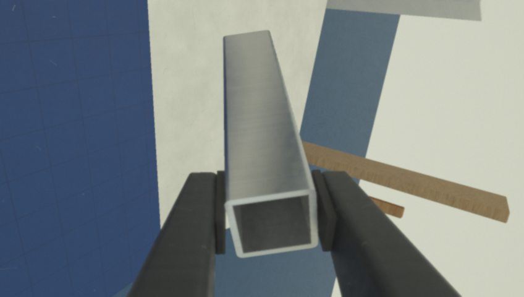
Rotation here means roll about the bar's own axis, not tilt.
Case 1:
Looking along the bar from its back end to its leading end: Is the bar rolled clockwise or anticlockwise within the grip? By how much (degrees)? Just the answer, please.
anticlockwise, 9 degrees
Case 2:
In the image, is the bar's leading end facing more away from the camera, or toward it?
away
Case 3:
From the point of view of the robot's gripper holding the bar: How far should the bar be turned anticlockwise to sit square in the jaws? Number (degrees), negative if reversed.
-9
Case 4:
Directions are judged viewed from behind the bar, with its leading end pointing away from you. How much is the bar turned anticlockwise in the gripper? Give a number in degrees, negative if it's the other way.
9
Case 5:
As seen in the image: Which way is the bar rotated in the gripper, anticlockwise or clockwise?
anticlockwise
